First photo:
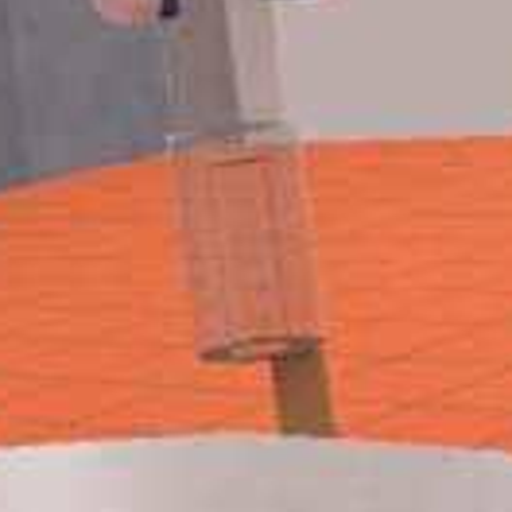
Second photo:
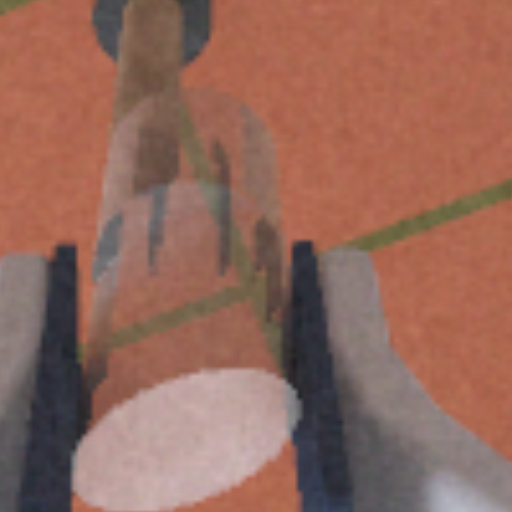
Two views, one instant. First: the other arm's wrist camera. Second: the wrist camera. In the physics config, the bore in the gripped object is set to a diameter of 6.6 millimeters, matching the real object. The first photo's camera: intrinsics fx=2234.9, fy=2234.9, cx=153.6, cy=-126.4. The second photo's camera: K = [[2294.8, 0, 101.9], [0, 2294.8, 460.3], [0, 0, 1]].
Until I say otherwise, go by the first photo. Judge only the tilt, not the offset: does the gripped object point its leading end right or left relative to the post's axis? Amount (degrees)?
left, 0.2°

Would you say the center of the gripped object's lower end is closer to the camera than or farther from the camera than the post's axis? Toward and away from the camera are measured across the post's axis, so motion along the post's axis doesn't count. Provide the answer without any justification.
closer

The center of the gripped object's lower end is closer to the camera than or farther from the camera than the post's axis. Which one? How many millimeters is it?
closer, 1.6 mm

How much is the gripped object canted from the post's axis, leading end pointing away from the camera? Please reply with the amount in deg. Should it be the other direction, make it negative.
-0.7

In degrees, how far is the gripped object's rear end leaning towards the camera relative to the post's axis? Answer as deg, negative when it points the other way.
-0.7

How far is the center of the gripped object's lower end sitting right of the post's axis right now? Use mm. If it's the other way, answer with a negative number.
-4.0

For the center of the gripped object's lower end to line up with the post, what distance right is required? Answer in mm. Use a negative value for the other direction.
4.0
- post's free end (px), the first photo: (297, 352)
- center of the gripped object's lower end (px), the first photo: (261, 349)
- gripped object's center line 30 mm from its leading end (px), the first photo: (225, 82)
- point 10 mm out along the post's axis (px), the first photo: (284, 264)
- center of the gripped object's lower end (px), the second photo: (191, 168)
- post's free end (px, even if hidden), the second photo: (143, 162)
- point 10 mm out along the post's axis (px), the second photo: (141, 200)
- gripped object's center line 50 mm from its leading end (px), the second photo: (184, 410)
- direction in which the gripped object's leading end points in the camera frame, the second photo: [0.05, -0.44, 0.90]
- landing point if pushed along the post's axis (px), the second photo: (191, 163)
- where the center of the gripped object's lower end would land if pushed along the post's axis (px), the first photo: (262, 359)
